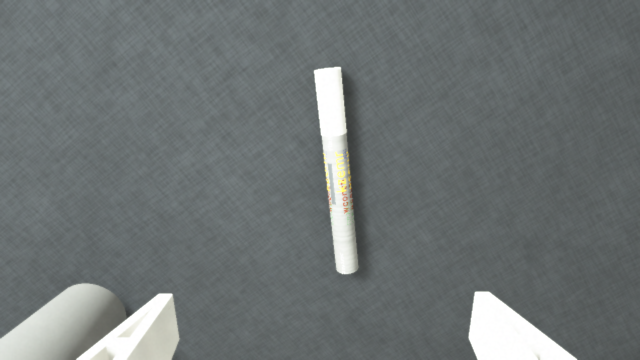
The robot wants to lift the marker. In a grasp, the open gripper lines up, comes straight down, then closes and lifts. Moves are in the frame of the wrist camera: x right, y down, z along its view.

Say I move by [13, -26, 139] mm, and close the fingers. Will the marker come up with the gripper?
No.
